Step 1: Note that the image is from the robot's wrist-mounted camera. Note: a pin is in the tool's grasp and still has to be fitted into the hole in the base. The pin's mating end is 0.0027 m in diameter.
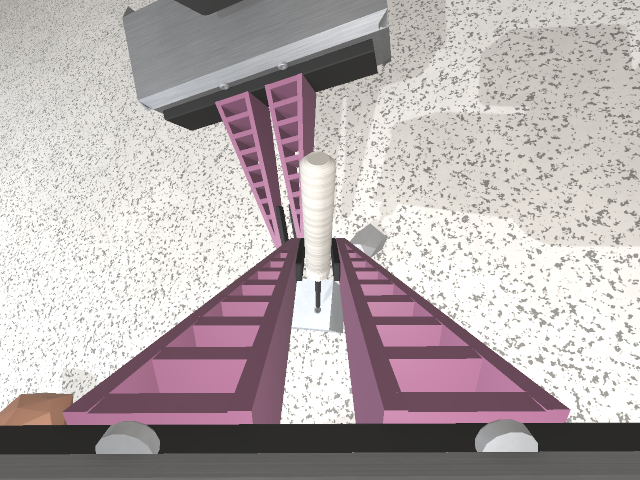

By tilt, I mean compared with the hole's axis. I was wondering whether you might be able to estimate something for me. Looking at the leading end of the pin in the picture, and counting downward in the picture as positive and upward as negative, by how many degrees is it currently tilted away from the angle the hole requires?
+22°
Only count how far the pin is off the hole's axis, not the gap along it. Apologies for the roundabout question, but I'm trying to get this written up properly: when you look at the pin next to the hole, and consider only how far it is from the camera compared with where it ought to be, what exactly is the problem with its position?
It's too close to the camera
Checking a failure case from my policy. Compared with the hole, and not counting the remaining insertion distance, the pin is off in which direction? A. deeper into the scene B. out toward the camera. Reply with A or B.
B
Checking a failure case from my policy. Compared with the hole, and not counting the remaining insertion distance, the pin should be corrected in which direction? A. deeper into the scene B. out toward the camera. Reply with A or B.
A
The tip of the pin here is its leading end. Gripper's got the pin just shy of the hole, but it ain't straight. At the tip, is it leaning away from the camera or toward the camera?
Away
